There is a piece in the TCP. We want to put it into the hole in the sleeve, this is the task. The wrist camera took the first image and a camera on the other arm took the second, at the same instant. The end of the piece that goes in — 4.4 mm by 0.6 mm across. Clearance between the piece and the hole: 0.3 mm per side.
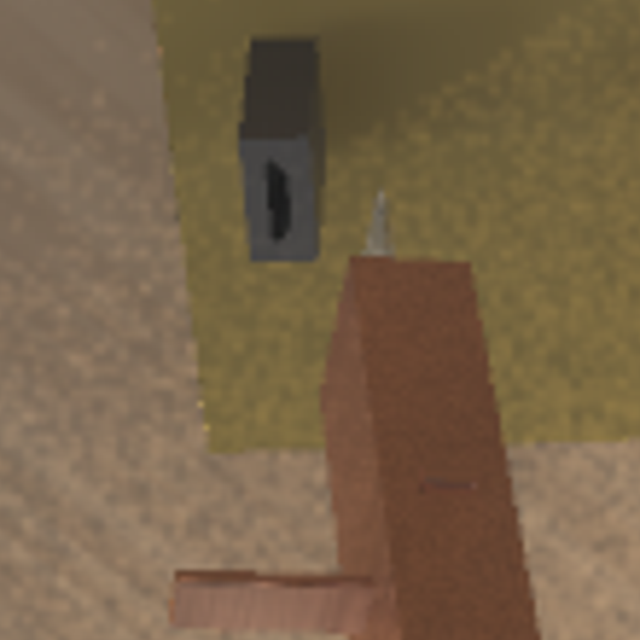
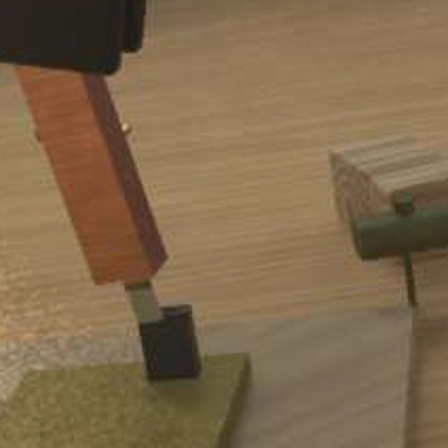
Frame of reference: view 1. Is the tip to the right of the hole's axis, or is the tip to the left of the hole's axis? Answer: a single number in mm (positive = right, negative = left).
+5.0
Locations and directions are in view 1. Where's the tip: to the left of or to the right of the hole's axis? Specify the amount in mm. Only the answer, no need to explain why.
right, 5.0 mm
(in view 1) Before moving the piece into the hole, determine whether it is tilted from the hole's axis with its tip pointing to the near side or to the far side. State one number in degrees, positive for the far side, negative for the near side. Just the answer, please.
-7
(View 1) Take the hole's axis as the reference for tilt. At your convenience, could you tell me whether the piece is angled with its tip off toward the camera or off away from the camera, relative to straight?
Toward
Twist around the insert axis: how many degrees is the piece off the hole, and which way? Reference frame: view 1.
13°, clockwise
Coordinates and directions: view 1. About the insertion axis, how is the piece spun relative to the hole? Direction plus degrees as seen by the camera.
CW 13°
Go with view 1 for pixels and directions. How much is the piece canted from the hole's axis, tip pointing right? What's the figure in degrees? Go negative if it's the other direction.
-7
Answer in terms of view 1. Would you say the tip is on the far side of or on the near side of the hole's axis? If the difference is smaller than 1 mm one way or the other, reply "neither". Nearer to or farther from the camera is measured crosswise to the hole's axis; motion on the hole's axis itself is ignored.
neither
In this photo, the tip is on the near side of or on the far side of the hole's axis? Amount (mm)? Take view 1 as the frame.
far side, 0.5 mm
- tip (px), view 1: (376, 220)
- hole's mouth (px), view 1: (279, 201)
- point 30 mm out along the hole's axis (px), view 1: (240, 604)
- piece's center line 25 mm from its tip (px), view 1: (433, 597)
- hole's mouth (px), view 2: (163, 310)
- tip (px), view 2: (149, 321)
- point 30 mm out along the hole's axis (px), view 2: (129, 111)
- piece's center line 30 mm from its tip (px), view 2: (80, 131)
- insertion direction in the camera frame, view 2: [0.15, 0.96, 0.23]
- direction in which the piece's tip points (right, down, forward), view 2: [0.30, 0.90, 0.31]
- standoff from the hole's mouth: 0.3 mm
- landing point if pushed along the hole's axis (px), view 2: (150, 323)
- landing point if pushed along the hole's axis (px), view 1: (377, 216)
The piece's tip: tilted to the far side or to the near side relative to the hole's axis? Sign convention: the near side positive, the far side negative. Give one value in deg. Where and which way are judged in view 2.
-4
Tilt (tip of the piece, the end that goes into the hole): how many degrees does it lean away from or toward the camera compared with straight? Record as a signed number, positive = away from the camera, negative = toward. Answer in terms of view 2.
4°
